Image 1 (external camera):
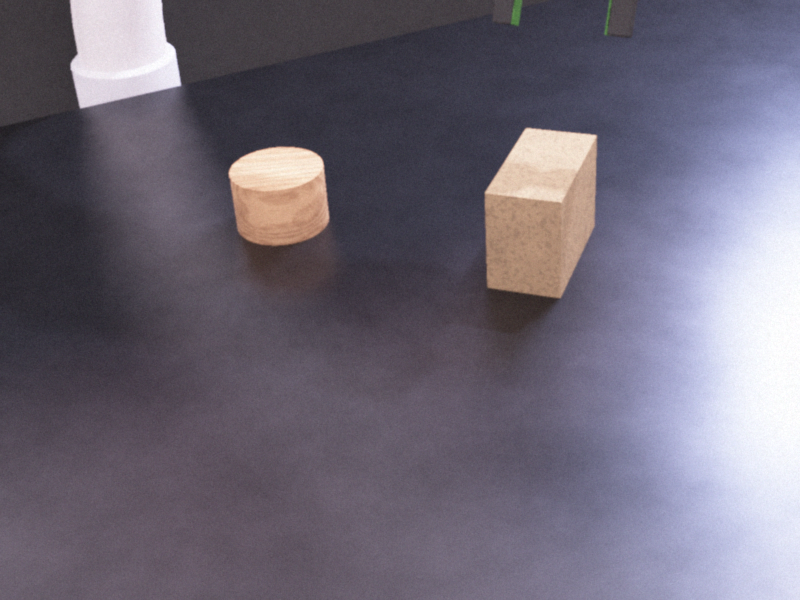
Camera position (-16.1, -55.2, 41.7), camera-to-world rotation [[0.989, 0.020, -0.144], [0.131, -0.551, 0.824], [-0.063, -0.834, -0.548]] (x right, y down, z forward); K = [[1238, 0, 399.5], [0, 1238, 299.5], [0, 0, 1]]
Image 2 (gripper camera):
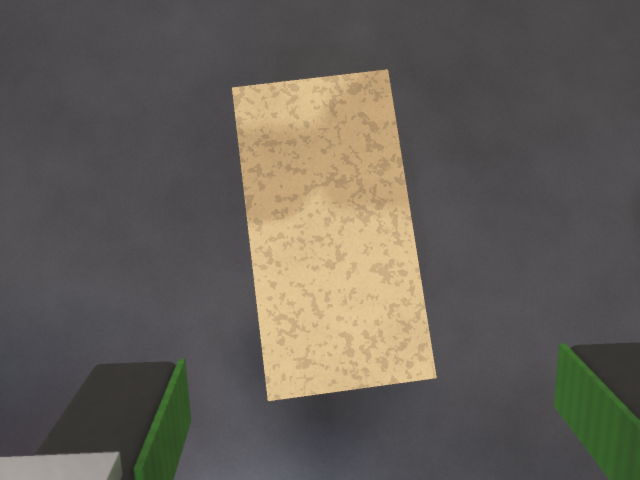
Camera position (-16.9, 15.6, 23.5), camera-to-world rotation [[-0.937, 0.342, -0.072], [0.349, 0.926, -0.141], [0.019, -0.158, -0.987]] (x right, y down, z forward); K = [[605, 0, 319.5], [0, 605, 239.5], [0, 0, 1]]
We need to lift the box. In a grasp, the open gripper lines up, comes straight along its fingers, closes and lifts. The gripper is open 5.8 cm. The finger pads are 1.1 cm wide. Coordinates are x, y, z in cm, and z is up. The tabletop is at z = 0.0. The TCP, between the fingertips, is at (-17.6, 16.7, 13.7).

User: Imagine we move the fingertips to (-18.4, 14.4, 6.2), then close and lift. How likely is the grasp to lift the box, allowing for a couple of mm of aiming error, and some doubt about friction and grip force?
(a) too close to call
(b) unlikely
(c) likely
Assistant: c

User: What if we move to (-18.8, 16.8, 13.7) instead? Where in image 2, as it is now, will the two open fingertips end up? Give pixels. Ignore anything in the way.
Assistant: (265, 370) and (629, 355)
